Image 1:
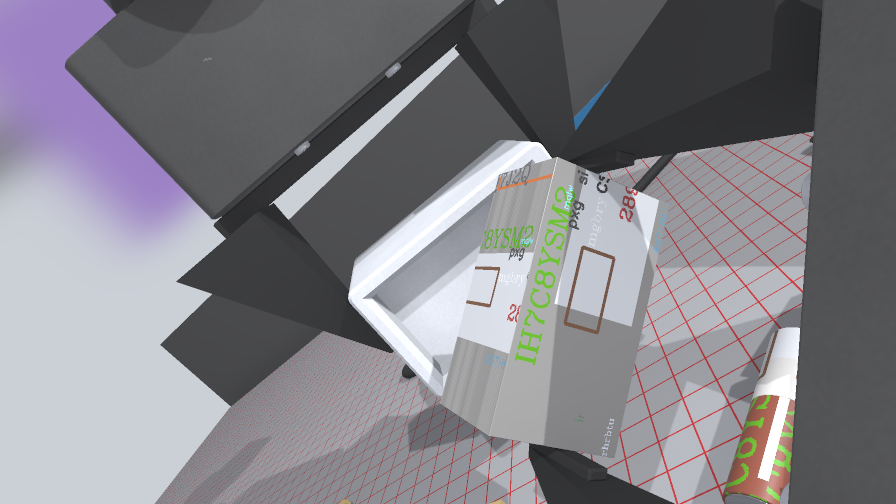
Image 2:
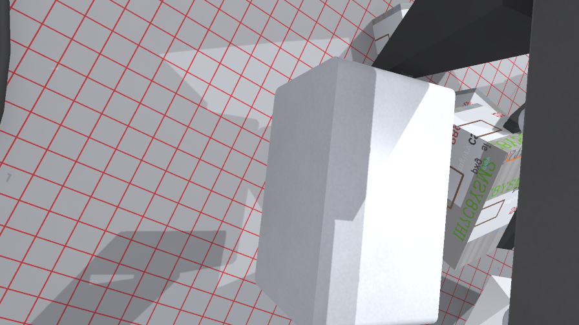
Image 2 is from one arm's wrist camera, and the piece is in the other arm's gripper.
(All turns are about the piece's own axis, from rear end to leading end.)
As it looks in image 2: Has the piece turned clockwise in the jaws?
No
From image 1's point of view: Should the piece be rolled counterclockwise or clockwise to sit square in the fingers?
Counterclockwise
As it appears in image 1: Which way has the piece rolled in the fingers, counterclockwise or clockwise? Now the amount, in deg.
Clockwise, 9°
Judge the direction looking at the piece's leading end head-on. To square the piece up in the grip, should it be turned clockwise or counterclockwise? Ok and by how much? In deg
Clockwise, 9°
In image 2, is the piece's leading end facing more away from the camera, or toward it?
Toward
